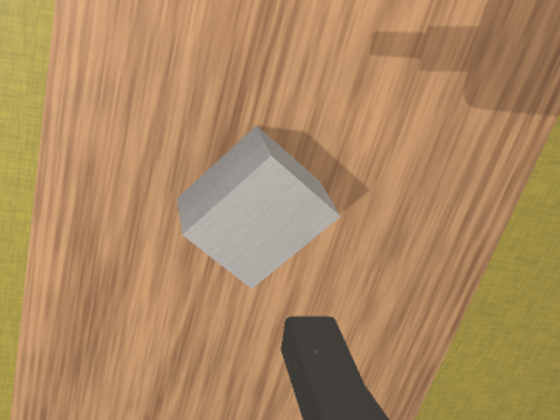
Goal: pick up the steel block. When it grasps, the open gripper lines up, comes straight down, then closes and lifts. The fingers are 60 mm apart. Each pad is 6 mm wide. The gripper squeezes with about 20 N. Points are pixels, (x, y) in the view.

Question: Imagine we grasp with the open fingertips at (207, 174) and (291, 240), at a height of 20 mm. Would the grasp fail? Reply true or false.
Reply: false
